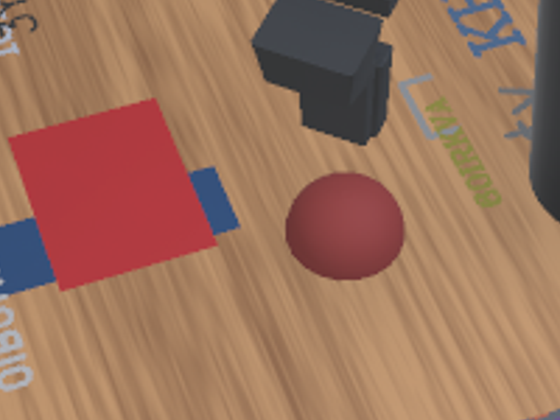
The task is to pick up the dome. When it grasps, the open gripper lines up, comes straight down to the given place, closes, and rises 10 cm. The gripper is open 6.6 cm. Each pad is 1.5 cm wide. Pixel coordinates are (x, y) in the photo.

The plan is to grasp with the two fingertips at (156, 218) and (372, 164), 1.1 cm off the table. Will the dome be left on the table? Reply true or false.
true
